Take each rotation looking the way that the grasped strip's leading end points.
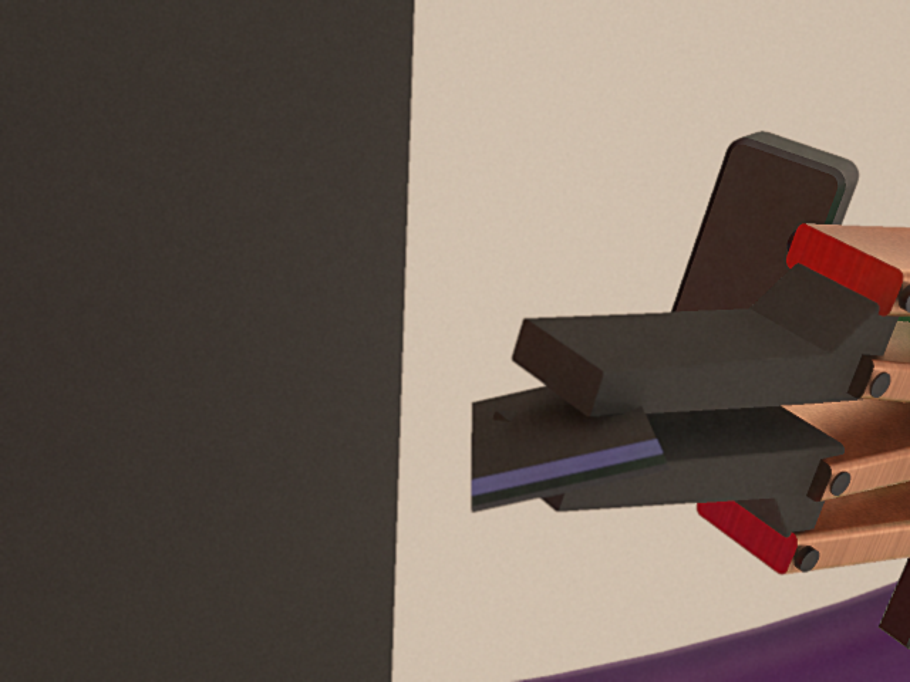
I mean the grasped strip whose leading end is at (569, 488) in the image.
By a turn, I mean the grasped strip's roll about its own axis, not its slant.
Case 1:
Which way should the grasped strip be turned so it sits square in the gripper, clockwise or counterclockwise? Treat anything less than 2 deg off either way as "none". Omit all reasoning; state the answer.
Counterclockwise

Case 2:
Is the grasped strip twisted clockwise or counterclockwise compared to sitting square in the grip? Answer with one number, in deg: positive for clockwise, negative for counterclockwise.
+29
